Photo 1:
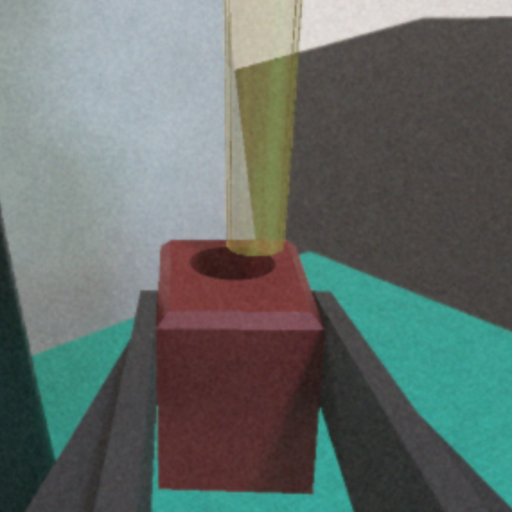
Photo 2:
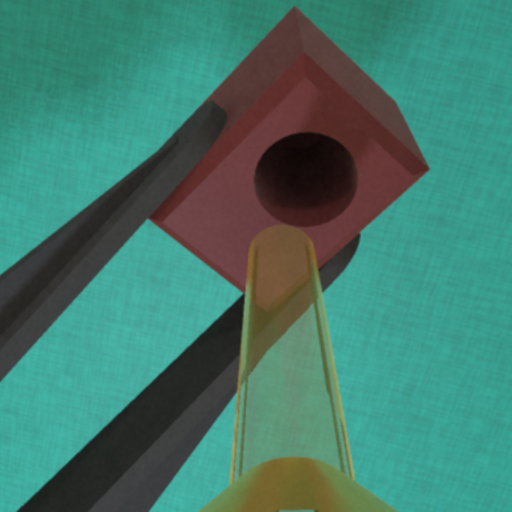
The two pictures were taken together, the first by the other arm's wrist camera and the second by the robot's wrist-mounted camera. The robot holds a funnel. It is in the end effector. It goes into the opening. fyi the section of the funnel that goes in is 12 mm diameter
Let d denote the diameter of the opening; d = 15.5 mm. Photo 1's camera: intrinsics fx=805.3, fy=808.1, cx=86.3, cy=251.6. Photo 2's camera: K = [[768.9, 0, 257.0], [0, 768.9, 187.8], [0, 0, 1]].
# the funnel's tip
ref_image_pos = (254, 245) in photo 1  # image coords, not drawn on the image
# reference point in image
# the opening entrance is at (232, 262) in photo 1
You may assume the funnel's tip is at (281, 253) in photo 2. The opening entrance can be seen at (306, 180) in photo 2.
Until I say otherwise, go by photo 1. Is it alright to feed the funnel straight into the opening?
Not yet. Shift the funnel 4 mm to the left and 8 mm further from the camera. Then slide it straight in.
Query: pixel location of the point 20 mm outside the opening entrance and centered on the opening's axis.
(234, 156)
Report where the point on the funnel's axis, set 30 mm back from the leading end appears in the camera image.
(260, 64)
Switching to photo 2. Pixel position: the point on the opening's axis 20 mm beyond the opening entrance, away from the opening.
(315, 247)
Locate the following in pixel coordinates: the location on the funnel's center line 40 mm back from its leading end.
(291, 458)
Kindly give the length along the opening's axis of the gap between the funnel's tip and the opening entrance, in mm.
7 mm
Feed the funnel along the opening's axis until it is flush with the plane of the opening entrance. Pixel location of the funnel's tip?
(280, 231)
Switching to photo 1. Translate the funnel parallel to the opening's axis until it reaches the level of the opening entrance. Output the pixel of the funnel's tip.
(253, 282)
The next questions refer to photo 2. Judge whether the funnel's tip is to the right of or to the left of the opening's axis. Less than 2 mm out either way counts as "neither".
left
